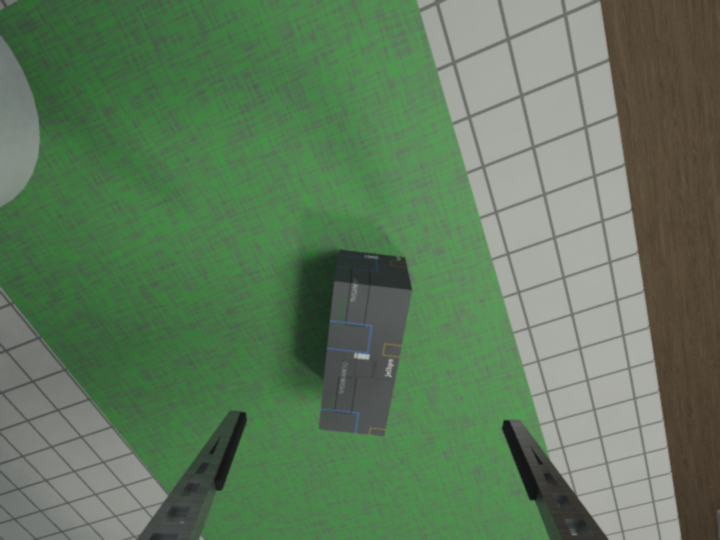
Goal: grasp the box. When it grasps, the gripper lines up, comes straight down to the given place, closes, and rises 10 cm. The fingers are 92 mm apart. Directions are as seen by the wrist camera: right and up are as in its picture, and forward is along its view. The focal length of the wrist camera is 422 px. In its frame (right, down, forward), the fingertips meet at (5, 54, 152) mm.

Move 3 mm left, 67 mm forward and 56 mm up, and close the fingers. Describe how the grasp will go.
It's held firmly, and lifts cleanly.

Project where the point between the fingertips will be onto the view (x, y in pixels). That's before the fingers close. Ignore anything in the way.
(364, 265)

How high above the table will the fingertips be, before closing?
12 mm
